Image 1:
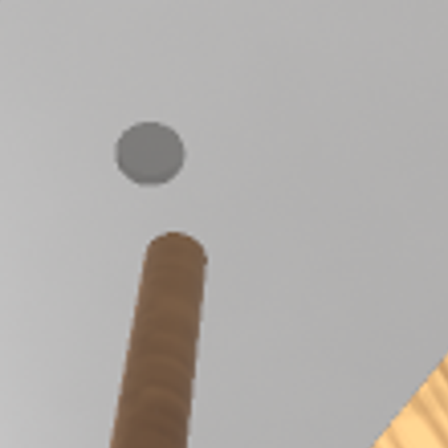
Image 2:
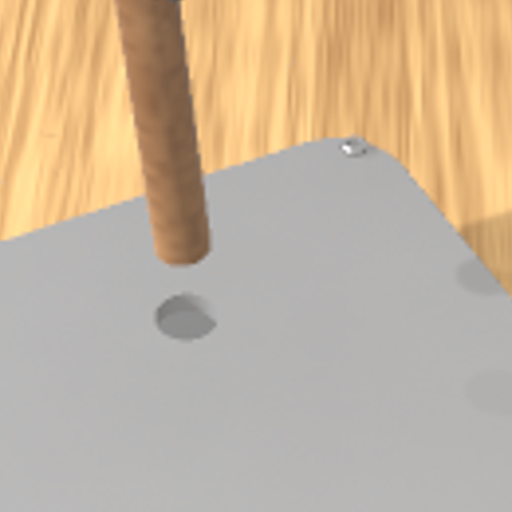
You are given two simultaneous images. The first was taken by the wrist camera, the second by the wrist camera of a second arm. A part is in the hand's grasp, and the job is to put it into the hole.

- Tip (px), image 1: (175, 259)
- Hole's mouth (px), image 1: (150, 154)
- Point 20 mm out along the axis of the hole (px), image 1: (146, 217)
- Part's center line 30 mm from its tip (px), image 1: (155, 397)
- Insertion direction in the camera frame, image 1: [0.02, -0.52, 0.85]
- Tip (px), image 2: (183, 246)
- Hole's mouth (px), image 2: (186, 316)
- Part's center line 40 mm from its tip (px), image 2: (150, 22)
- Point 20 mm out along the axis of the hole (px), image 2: (183, 221)
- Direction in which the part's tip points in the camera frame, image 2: [0.13, 0.69, 0.71]
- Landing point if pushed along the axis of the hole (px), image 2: (186, 348)
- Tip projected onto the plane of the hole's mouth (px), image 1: (176, 188)
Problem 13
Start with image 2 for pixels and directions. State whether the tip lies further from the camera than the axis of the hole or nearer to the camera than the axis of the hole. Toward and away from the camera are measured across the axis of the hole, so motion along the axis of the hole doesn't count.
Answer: Nearer
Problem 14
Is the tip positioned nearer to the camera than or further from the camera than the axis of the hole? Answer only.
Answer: Nearer
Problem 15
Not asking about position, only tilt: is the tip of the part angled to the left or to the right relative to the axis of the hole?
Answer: Right
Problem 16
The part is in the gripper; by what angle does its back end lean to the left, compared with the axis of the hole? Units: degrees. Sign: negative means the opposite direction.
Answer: 5
